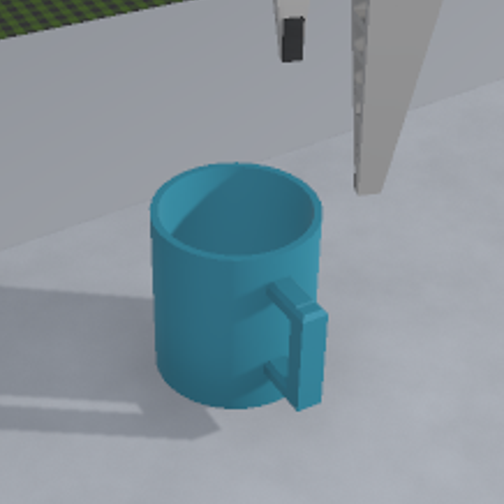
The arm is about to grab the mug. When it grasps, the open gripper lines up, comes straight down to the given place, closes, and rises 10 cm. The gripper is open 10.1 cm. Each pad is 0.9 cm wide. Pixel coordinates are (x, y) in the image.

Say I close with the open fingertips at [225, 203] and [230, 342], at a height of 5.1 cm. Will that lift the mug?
Yes
